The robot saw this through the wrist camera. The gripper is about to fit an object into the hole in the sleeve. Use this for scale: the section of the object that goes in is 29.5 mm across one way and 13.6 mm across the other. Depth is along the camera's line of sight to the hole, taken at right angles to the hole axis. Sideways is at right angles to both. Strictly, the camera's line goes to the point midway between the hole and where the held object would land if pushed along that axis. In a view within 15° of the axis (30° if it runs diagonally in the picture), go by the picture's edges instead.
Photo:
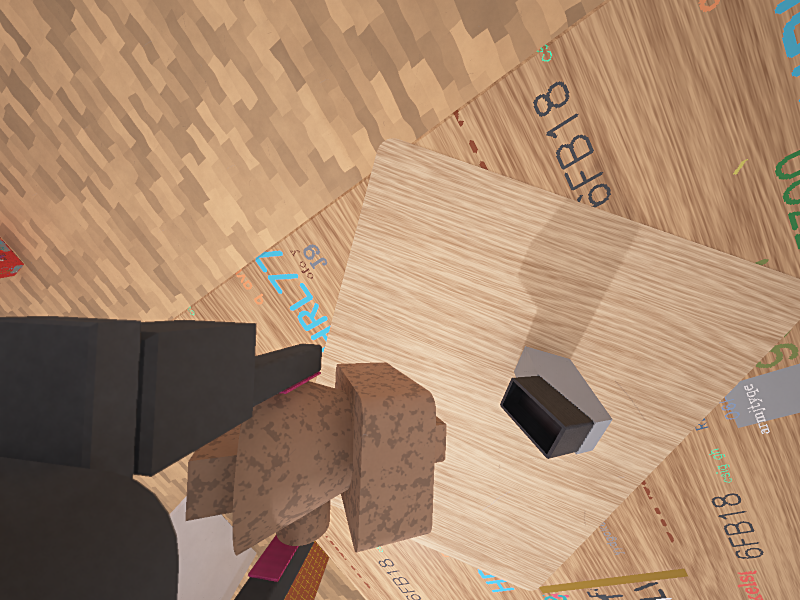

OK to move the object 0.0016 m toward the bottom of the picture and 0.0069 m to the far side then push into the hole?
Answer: No. Swing the object's tail end 4° to the near side, pivoting on its tip. Roll it 25° clockwise, as seen from its tail end. Then make that move, and slide it straight in.

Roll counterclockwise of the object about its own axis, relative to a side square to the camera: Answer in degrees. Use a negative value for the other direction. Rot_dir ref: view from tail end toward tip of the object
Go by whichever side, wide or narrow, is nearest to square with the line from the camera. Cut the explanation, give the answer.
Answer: -25
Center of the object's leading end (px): (429, 426)
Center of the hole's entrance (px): (528, 415)
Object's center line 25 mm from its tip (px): (371, 433)
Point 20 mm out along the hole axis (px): (500, 419)
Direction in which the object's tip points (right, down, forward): [0.94, 0.04, 0.34]
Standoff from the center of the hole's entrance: 0.0642 m
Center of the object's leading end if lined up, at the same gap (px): (422, 431)
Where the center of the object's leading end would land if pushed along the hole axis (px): (538, 410)
